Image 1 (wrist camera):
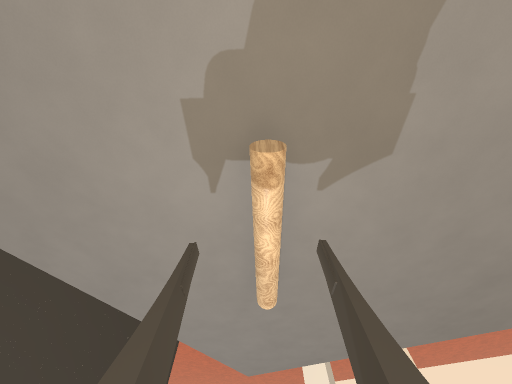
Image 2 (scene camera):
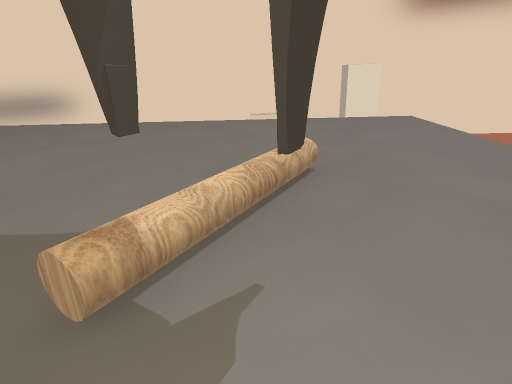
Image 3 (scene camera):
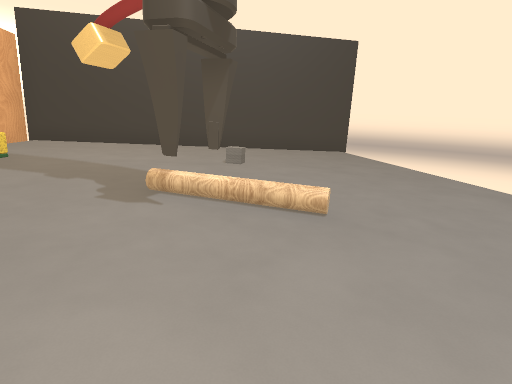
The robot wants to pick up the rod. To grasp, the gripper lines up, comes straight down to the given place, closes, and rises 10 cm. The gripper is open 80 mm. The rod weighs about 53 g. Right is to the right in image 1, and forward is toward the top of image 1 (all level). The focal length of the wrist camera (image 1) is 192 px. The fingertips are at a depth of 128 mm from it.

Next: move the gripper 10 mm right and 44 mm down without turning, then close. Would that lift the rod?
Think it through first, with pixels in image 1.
Open fingertips: (222, 206) and (314, 204)
Their height above the table: 3 mm
Way in: clear.
The fingers overlap it by 22 mm from their tips.
Width at the pads: 24 mm
Once gripped, the pads press on it head-on.
Weight: about 53 g
Center of mass: (267, 244), 38 mm horizontally from the middle of where it's gripped
The pads can hold that.
Answer: Yes.
